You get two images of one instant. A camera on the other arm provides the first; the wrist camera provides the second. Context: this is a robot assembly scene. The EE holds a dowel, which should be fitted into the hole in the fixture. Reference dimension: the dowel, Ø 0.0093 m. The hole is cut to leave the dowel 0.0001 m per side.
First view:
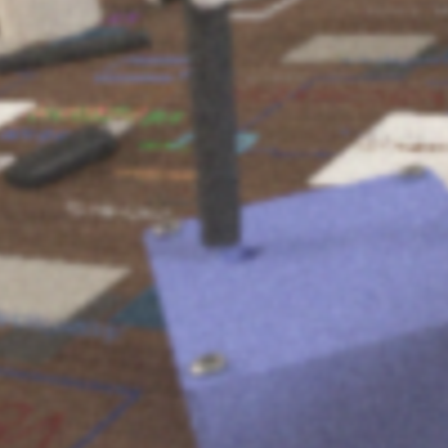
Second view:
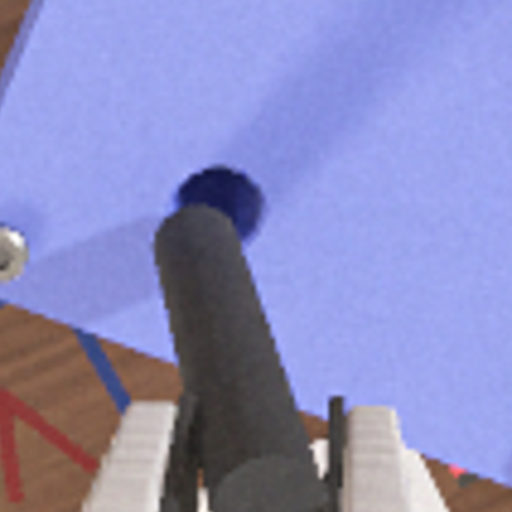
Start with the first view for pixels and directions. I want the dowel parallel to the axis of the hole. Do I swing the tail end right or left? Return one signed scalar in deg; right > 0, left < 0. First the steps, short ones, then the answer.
Tip at [221, 240]
30 mm back along its center line: [213, 108]
If it were straight, that would be at [190, 109]
The difference has a component of 22.1 px right
At about 4.88 px/mm, that's 22.1 / 4.88 = 4.5 mm
Its tail end leans asin(4.5 / 30) = 9° that way, so its tip points left
So: -9
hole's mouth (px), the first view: [240, 252]
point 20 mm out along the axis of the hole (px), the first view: [221, 168]
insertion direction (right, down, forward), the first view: [0.13, 0.86, 0.49]
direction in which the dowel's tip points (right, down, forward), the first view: [-0.02, 0.87, 0.49]
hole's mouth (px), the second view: [217, 210]
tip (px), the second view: [196, 246]
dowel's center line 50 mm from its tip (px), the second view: [243, 415]
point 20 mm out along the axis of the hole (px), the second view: [215, 288]
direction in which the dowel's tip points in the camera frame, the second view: [-0.22, -0.30, 0.93]
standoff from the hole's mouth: 3.5 mm
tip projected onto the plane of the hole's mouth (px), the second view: [196, 233]
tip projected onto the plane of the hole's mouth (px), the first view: [224, 254]

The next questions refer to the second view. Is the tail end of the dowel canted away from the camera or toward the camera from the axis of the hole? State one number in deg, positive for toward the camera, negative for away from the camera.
7
